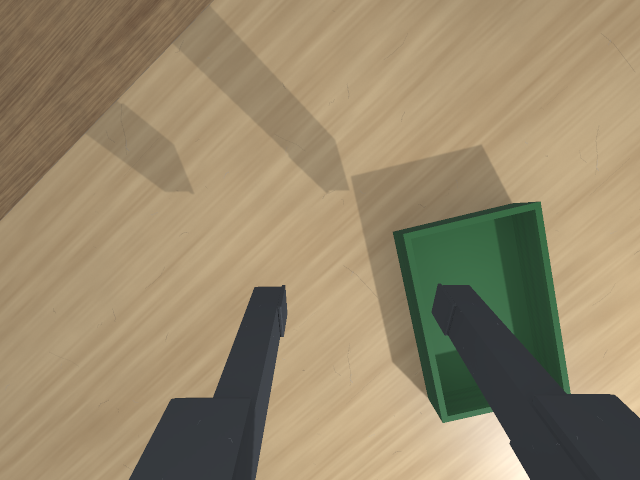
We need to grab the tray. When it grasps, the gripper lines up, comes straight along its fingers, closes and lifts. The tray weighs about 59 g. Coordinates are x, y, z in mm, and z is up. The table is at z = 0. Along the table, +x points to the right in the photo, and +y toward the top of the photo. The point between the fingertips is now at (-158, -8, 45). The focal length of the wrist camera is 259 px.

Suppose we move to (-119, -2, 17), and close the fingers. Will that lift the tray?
Yes.

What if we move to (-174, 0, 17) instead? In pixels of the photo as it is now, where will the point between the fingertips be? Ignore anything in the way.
(328, 271)

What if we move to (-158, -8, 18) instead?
(353, 285)

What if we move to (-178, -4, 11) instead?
(321, 276)

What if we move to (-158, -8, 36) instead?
(357, 293)

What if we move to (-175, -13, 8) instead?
(326, 287)

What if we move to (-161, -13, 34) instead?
(351, 299)
